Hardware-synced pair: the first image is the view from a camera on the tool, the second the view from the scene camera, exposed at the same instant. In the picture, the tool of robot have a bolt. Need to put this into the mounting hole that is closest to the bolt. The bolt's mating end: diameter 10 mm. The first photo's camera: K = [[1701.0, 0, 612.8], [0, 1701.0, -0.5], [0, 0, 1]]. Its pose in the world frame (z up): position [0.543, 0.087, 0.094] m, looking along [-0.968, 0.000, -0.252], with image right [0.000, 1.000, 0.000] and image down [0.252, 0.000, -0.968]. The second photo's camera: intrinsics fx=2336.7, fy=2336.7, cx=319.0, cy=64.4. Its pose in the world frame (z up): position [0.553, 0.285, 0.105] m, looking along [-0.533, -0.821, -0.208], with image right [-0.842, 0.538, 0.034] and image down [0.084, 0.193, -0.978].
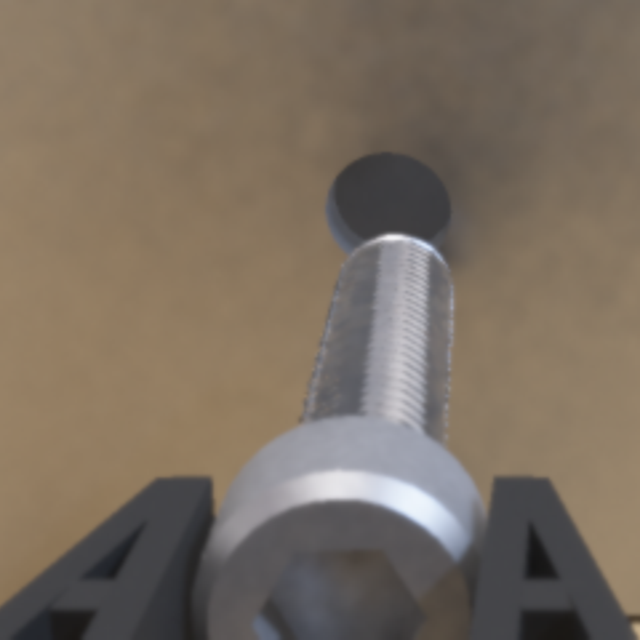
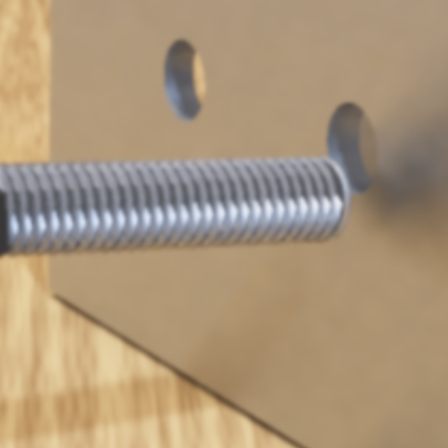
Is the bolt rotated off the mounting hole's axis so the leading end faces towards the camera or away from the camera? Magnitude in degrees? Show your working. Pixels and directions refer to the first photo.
If it were straight, the bolt would be seen about 25° from end-on
It's seen about 18° from end-on
Its back end leans 25 - 18 = 7° towards the camera, so its leading end points away from the camera
=> Away, 7 degrees
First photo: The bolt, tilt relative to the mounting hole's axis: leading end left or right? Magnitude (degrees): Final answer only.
Left, 2 degrees
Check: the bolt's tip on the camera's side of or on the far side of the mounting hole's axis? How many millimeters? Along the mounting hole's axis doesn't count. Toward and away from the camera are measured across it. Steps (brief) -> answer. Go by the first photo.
The first photo: leading end at (395, 289), mounting hole at (388, 211)
The second photo: leading end at (325, 199), mounting hole at (351, 148)
Let g be the gap along the axis, d the offset away from the first photo's camera, and s the offset to the right in the first photo
s ≈ 2.5 mm
In the first photo it looks 5.9 mm out along the axis: 0.39 g + 0.92 d - 0.02 s = 5.9
In the second photo it looks 3.7 mm out along the axis: 0.84 g + 0.31 d - 0.44 s = 3.7
Solving: g = 3.9 mm, d = 4.8 mm
=> Far side, 4.8 mm
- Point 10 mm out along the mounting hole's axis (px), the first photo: (372, 258)
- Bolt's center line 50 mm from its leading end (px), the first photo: (347, 575)
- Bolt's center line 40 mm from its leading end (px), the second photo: (21, 209)
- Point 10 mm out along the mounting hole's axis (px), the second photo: (277, 157)
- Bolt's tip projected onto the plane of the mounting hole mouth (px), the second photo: (354, 195)
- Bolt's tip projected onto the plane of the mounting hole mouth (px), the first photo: (400, 270)
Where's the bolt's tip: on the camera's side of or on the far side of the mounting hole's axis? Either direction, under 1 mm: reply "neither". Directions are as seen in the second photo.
neither
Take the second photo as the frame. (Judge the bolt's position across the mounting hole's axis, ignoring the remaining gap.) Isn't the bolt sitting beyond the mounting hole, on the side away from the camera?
Yes
